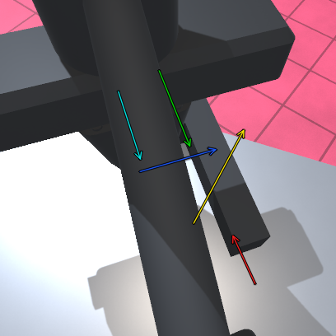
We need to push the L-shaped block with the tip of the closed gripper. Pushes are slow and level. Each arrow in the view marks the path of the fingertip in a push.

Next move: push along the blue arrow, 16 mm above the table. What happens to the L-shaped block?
It slides along with almost no turn.
